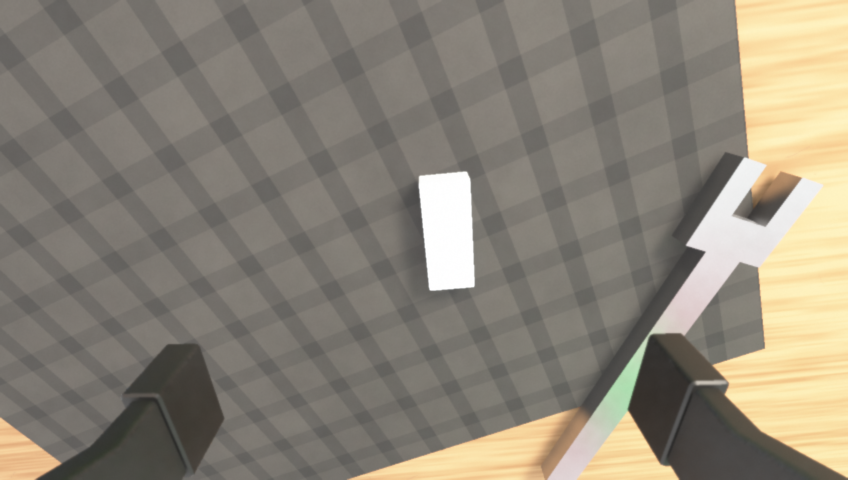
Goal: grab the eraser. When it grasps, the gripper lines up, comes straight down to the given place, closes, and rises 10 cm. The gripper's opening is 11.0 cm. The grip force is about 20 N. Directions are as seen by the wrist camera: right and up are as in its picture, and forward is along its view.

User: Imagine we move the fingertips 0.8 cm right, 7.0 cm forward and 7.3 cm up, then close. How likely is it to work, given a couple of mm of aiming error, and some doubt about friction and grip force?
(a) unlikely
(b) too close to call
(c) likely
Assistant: b

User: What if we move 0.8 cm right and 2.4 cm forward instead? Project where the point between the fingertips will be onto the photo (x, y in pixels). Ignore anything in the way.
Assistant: (449, 352)

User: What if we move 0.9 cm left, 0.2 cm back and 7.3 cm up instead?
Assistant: (389, 94)

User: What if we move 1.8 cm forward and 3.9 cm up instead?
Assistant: (425, 230)

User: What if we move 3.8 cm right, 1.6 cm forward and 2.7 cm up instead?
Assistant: (550, 269)
